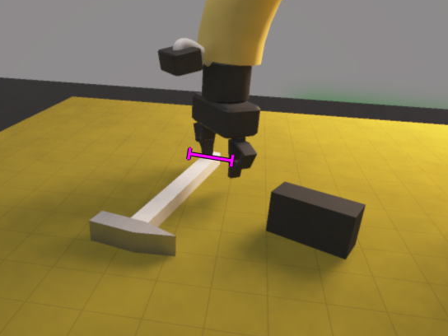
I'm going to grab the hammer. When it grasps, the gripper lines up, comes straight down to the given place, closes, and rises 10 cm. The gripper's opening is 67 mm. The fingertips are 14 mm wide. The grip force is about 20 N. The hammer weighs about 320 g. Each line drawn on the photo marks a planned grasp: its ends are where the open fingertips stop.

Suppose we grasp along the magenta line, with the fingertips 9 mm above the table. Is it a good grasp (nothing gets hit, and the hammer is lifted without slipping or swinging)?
No.
